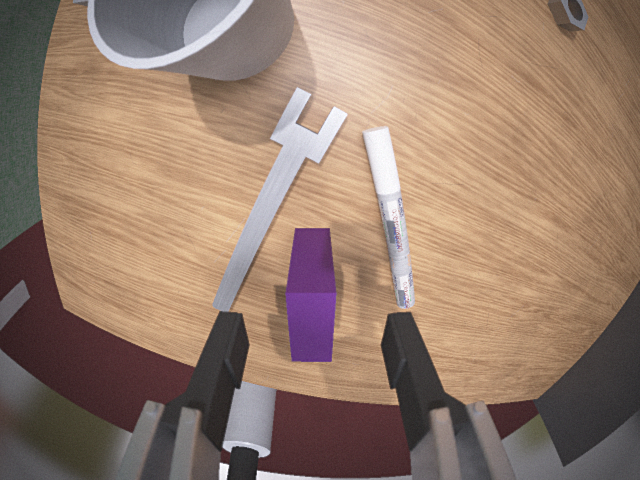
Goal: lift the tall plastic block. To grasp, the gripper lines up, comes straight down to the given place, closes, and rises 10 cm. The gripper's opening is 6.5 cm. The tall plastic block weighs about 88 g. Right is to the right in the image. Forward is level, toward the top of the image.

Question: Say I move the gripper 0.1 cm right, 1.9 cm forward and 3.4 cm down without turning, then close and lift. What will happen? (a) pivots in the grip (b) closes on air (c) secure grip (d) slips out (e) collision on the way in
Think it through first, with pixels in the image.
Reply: Open fingertips: (255, 257) and (378, 258)
Their height above the table: 5.3 cm
Way in: clear.
The fingers overlap it by 1.9 cm from their tips.
Width at the pads: 2.4 cm
Once gripped, the pads press on it head-on.
Weight: about 88 g
Center of mass: (311, 291), 2.7 cm horizontally from the middle of where it's gripped
The pads can hold that.
Answer: c
